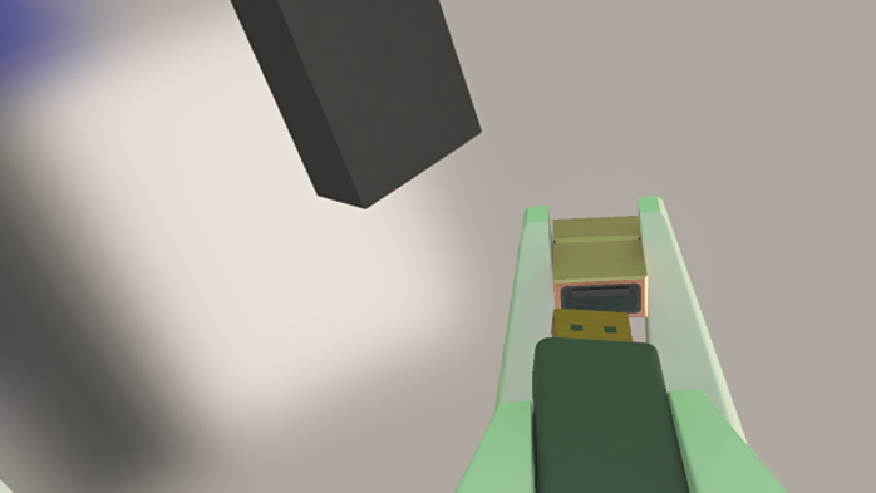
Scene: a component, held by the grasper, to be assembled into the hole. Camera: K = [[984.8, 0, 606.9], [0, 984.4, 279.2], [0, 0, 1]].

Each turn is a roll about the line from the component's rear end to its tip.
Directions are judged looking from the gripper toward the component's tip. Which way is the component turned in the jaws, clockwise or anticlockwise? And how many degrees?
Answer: Clockwise, 8.7°
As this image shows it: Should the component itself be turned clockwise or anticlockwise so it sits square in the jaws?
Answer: Anticlockwise
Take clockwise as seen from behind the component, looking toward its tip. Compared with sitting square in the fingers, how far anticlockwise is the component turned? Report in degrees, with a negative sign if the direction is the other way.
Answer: -8.7
